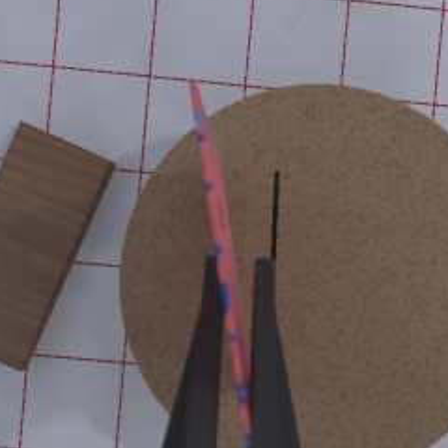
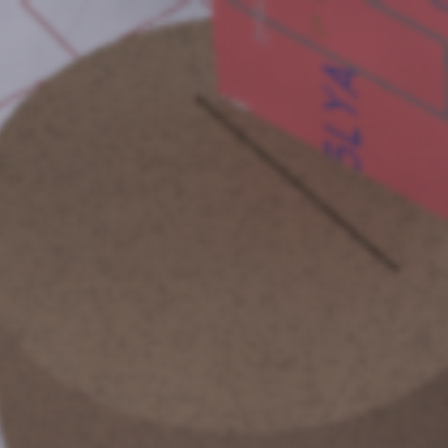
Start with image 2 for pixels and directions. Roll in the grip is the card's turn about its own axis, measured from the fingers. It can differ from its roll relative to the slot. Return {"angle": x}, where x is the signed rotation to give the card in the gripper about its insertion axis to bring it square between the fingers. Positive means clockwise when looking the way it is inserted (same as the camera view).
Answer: {"angle": 11}
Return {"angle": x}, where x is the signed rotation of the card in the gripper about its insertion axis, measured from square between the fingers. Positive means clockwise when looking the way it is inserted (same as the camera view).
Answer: {"angle": -11}
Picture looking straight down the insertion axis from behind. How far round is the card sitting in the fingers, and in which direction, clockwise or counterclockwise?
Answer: 11° counterclockwise
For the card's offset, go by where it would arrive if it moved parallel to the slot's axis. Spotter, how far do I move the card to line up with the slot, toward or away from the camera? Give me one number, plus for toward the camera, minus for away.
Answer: +4.6 mm
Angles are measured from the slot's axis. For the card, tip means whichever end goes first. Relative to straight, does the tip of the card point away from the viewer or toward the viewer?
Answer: toward
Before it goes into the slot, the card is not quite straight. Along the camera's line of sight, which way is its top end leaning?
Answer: Away from the camera
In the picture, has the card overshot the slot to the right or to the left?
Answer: It has overshot to the right.
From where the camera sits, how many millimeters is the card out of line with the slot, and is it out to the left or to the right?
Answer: 7.8 mm, to the right
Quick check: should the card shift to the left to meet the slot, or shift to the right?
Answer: It should shift to the left.
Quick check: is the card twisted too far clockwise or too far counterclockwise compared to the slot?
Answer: counterclockwise
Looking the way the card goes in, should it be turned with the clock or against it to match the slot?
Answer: With it
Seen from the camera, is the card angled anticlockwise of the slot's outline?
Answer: Yes
